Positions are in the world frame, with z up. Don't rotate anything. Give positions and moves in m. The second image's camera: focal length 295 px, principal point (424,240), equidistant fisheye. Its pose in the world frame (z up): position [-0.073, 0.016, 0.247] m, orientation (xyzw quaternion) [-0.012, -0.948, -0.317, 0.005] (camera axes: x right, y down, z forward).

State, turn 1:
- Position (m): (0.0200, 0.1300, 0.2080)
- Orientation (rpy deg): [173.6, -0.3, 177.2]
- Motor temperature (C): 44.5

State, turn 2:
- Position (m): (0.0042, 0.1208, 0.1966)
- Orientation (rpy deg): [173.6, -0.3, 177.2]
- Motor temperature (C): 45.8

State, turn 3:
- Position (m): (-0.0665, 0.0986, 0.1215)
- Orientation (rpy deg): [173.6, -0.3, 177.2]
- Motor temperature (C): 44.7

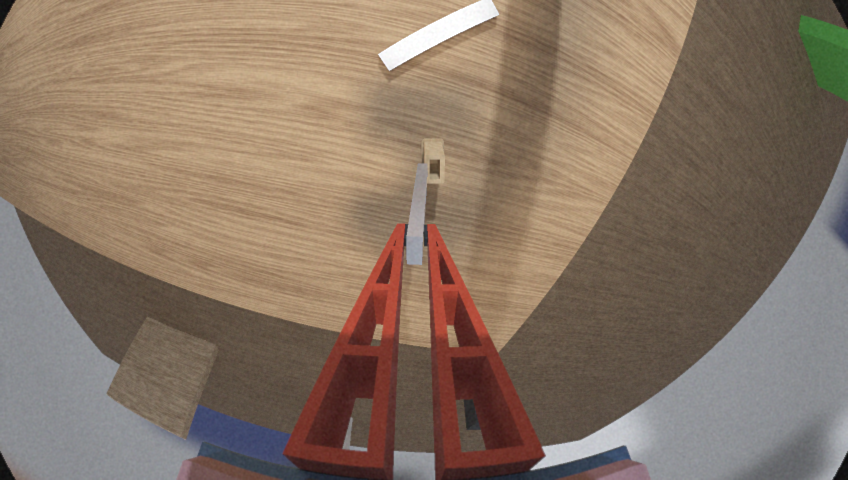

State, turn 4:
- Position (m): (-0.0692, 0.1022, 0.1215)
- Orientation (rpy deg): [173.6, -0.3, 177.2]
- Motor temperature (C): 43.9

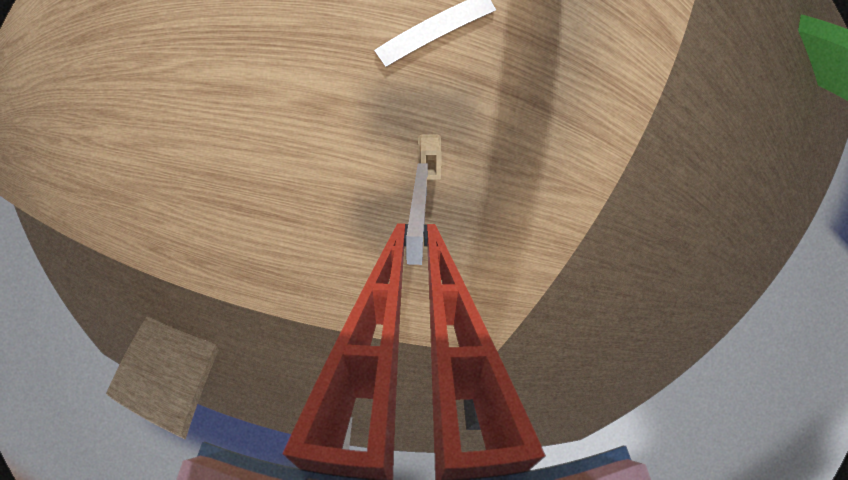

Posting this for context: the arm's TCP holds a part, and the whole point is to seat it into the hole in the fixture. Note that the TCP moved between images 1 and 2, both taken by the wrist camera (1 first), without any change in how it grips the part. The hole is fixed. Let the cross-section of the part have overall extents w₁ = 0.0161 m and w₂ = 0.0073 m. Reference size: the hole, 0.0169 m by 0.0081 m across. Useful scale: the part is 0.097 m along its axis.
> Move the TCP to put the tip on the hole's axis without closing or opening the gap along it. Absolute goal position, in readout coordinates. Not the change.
(-0.0761, 0.0990, 0.1215)

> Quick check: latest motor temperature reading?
43.9 C

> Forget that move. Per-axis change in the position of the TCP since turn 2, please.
(-0.0734, -0.0186, -0.0751)
